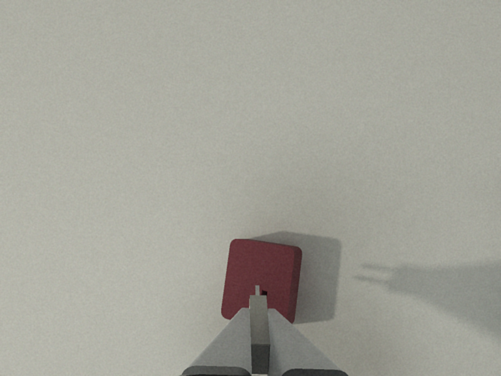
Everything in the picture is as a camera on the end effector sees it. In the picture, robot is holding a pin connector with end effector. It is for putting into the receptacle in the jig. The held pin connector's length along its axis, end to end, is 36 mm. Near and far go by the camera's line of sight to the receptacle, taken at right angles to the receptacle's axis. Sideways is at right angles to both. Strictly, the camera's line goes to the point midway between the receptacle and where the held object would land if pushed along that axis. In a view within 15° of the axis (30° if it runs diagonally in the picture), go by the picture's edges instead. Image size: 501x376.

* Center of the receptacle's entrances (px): [263, 299]
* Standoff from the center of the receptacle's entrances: 14.8 mm
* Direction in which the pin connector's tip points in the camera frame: [0.00, -0.27, 0.96]
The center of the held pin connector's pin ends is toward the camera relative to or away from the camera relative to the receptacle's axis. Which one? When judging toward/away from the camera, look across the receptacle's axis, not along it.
Toward
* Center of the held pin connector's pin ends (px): [256, 292]
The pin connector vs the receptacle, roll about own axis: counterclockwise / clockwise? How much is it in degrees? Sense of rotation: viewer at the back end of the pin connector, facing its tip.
Counterclockwise, 1.1°
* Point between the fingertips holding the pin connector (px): [257, 320]
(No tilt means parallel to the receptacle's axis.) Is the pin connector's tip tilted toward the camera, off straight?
No.
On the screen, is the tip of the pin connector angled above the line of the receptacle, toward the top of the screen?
Yes
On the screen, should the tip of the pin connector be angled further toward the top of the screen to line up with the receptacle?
No
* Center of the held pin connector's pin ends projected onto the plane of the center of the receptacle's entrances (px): [268, 288]
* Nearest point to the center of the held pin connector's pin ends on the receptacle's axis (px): [251, 305]
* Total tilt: 32.6°
